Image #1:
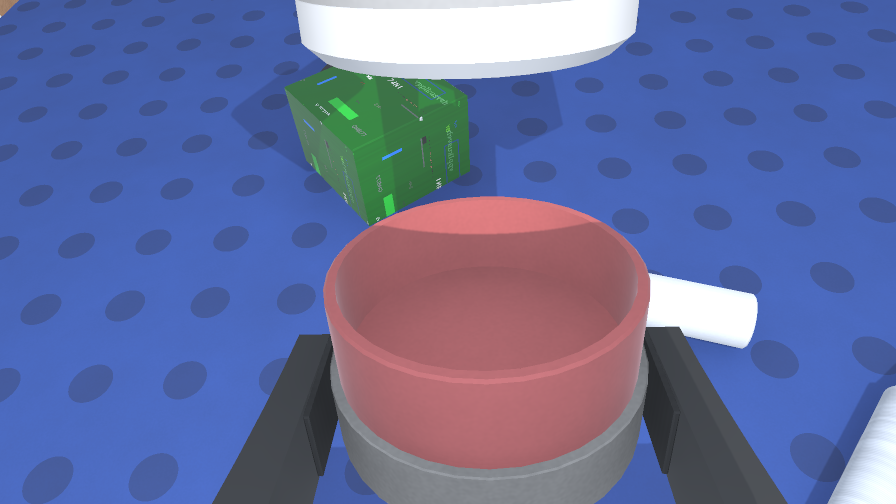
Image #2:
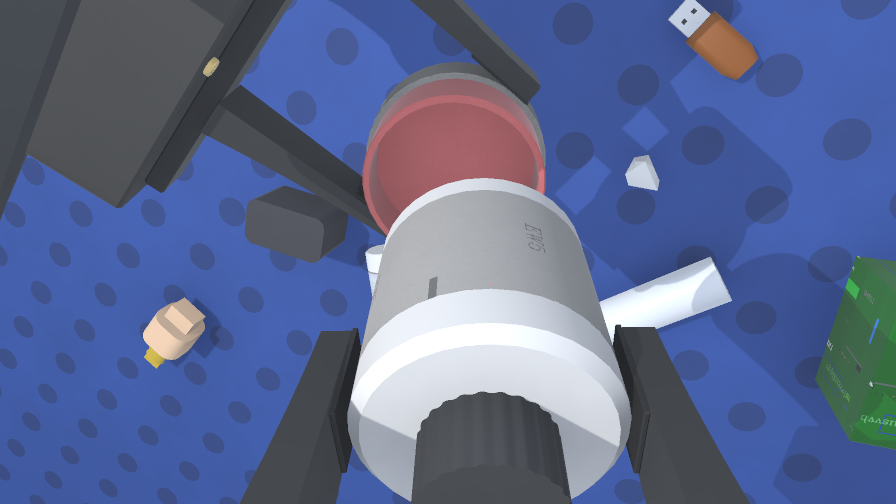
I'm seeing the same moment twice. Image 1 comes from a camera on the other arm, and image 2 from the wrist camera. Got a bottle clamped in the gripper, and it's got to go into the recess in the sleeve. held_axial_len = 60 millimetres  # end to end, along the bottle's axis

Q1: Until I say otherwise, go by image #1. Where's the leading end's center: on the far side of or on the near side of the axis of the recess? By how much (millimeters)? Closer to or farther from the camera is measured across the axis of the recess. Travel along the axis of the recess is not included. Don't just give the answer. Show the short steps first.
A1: Image #1: leading end at (466, 43), recess at (483, 267)
Image #2: leading end at (481, 263), recess at (453, 186)
Let g be the gap along the axis, d the offset away from image #1's camera, and s the offset to the right in image #1
s ≈ -1.3 mm
In image #1 it looks 30.0 mm out along the axis: 0.83 g + 0.55 d = 30.0
In image #2 it looks 7.4 mm across the axis (right is positive): 0.81 d - 0.58 s = 7.4
Solving: g = 30.7 mm, d = 8.2 mm
=> Far side, 8.2 mm
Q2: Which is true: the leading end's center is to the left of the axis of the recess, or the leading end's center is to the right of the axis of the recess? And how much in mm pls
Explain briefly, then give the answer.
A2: Leading end at (466, 43), recess at (483, 267)
Gap along the axis ≈ 30.6 mm
Pushed straight in, it lands at (474, 239)
Its miss has a component of 8.1 px left
Scale that way ≈ 6.43 px/mm
Offset = 8.1 / 6.43 = 1.3 mm
=> Left, 1.3 mm
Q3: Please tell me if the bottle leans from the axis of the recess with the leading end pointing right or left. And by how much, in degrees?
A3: Left, 1 degree
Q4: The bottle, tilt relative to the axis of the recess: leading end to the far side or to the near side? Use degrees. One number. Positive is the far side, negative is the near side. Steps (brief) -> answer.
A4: If it were straight, the bottle would be seen about 78° from end-on
It's seen about 80° from end-on
Its rear end leans 80 - 78 = 2° to the far side, so its leading end points to the near side
=> -2
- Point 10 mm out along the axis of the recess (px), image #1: (481, 207)
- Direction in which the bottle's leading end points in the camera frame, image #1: [0.04, 0.87, 0.50]
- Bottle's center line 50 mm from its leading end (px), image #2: (488, 453)
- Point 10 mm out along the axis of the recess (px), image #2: (452, 203)
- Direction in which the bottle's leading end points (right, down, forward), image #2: [0.03, -0.55, 0.84]
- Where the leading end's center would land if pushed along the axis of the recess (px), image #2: (480, 201)
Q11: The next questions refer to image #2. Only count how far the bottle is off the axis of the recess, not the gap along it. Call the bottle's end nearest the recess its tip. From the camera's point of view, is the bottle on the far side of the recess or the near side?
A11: The far side
